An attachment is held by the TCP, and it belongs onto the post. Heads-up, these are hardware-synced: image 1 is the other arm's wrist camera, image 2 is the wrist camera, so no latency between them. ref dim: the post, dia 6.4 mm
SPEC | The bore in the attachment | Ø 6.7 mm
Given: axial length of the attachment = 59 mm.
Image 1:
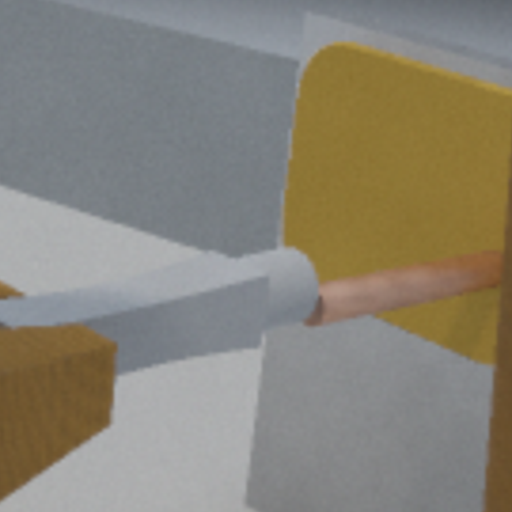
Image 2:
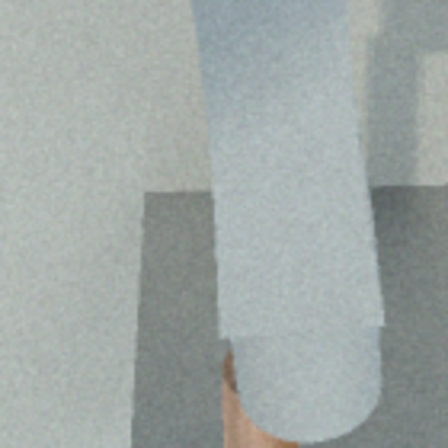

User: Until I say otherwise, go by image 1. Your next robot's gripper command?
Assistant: Swing the attachment's back end 3.8° away from the viewer, pivoting on its leading end. Move the attachment 3.7 mm toward the bottom of the picture and 2.6 mm toward the viewer. Then push it straight on.
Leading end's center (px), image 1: [291, 285]
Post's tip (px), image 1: [309, 306]
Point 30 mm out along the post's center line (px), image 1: [160, 337]
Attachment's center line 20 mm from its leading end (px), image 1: [200, 307]
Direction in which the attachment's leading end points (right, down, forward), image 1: [0.72, -0.30, 0.62]
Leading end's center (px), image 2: [309, 384]
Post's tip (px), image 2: [260, 368]
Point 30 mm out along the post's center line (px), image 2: [257, 84]
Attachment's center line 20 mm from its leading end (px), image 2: [291, 201]
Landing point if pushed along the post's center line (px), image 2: [309, 389]
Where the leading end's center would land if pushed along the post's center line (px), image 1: [294, 284]
